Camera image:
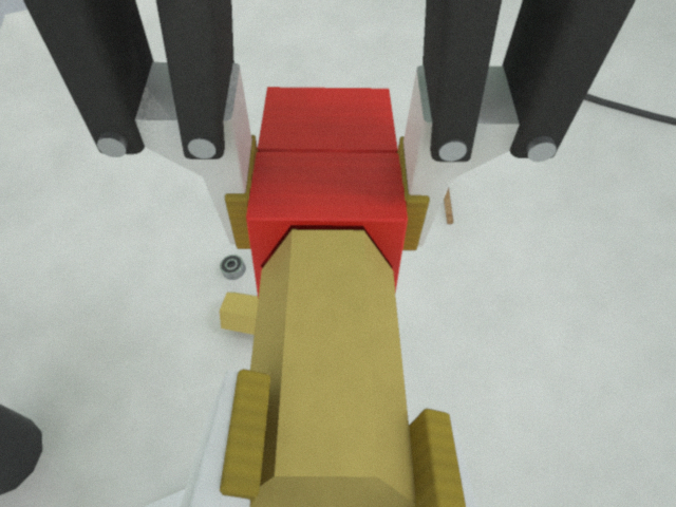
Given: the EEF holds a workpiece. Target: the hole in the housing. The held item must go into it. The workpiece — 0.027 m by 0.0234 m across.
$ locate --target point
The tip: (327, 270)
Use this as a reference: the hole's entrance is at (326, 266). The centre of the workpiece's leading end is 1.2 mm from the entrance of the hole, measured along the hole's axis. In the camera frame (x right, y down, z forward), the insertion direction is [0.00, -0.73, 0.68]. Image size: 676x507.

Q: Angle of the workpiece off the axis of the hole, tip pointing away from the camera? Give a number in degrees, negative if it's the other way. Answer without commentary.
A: 0
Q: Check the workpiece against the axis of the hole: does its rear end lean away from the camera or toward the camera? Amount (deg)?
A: 0°
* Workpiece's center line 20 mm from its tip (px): (326, 355)
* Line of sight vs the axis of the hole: 49°
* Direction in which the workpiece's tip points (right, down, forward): [0.00, -0.74, 0.67]
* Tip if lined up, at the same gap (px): (326, 271)
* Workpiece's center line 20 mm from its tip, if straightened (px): (326, 354)
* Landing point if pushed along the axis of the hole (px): (327, 266)
